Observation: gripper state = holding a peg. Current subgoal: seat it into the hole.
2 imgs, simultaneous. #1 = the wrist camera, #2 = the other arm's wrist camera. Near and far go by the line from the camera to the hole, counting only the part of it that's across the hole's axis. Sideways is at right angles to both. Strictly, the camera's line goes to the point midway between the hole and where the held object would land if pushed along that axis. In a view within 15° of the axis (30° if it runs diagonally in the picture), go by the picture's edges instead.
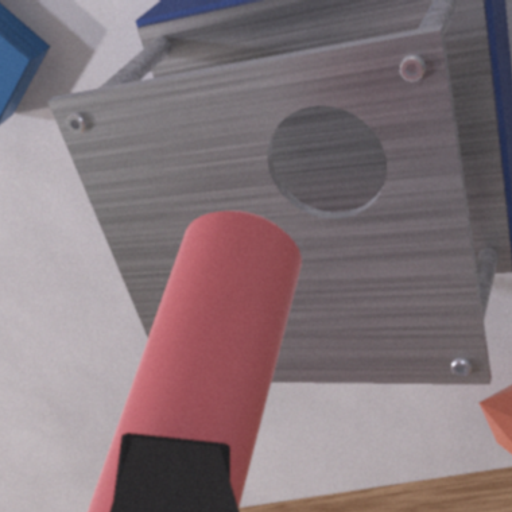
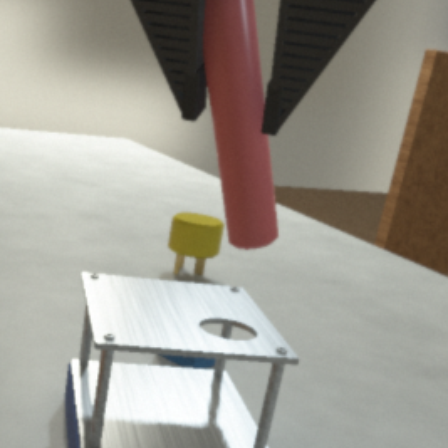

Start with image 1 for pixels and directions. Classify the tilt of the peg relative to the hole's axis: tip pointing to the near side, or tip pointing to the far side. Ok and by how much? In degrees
13.8° to the near side

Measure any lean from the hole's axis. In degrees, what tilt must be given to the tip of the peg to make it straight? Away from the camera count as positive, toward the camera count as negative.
+13.8°

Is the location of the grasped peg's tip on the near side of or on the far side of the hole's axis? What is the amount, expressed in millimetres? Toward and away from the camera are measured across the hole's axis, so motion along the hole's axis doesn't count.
1.5 mm to the near side

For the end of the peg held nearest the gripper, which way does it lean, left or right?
right

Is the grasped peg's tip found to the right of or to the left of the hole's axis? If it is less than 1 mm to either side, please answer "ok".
left

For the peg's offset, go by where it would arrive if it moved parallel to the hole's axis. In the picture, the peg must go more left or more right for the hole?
More right
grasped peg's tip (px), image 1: [245, 243]
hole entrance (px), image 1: [325, 164]
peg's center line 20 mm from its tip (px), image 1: [215, 342]
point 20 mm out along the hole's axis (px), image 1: [296, 215]
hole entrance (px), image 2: [228, 328]
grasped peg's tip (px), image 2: [254, 242]
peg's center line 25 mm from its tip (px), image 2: [246, 181]
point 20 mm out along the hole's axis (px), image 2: [237, 282]
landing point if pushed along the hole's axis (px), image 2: [236, 327]
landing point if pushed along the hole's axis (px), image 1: [307, 145]
